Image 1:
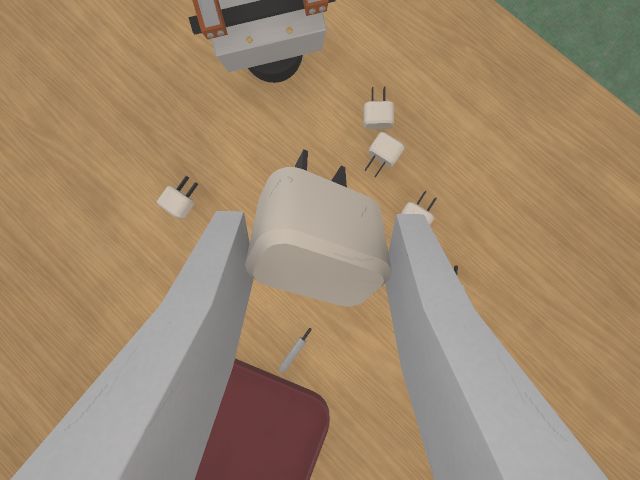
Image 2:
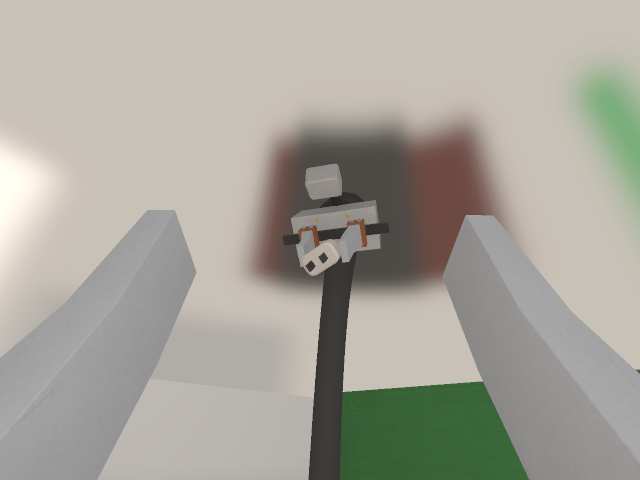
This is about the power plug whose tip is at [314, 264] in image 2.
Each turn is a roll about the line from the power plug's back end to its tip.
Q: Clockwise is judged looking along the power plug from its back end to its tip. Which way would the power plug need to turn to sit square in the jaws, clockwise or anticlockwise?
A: anticlockwise
